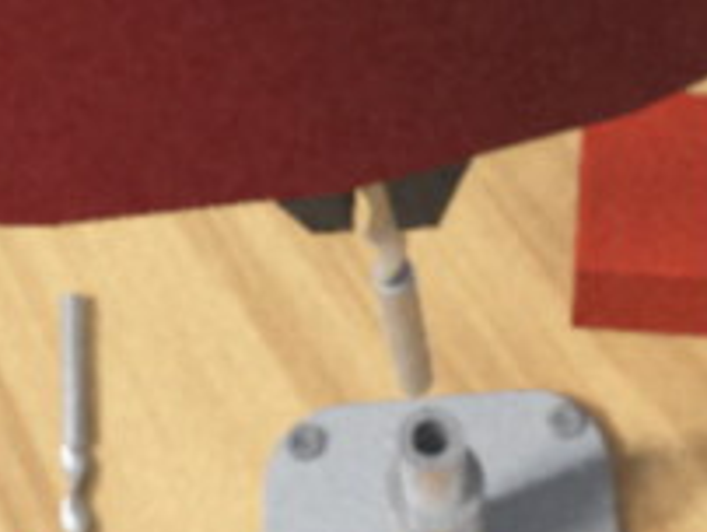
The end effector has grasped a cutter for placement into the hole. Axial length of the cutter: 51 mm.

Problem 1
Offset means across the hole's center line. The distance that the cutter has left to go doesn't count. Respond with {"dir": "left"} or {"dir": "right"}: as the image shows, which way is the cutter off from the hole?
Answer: {"dir": "left"}

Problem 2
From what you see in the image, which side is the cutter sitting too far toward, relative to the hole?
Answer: The left

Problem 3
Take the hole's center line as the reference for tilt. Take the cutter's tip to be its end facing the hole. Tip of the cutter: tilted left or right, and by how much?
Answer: Right by 2°

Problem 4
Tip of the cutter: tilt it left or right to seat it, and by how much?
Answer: Left by 2°
